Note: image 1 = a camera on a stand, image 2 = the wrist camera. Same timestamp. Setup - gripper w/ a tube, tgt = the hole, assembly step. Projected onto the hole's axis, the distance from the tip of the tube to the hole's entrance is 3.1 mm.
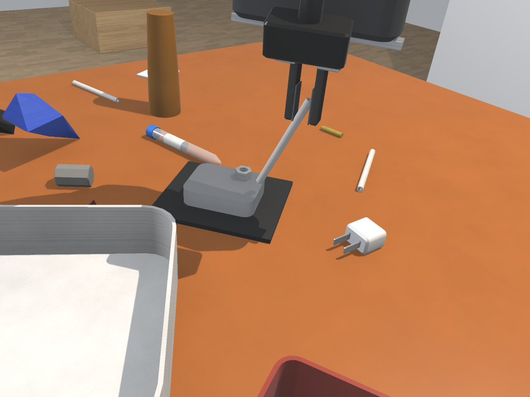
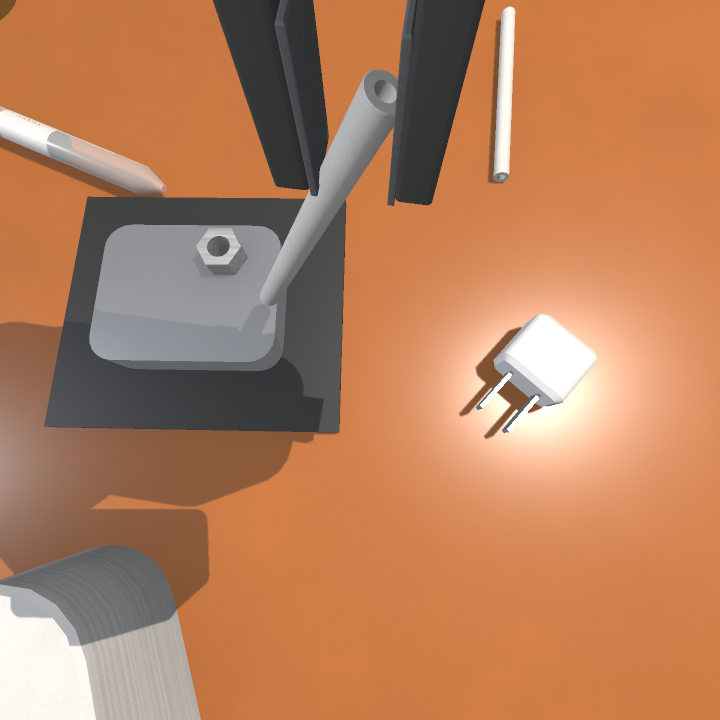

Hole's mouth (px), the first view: [243, 169]
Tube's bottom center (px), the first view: [259, 181]
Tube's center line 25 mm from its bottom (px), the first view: [271, 162]
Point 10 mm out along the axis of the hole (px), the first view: [244, 160]
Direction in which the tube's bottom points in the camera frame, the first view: [-0.43, 0.65, 0.62]
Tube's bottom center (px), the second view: [269, 296]
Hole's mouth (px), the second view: [218, 246]
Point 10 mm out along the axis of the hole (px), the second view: [207, 231]
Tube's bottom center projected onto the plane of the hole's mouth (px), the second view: [271, 299]
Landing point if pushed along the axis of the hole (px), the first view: [259, 184]
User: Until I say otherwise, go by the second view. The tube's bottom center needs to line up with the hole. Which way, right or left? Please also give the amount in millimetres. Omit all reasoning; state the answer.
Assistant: 20.4 mm left
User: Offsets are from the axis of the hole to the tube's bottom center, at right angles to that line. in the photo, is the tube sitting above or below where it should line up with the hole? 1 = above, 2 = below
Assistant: 2
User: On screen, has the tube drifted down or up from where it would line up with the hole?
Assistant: Down
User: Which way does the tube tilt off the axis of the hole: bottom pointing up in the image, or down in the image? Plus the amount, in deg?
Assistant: 4 degrees up
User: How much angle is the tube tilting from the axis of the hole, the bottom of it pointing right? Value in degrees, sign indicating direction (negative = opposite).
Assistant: -22
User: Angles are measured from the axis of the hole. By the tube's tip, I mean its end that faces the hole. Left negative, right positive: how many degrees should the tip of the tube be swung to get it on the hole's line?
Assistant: 22°
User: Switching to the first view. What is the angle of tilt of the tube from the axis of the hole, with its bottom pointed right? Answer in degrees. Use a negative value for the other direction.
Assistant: -21
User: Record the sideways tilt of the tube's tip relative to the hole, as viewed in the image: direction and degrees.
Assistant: Left, 21°
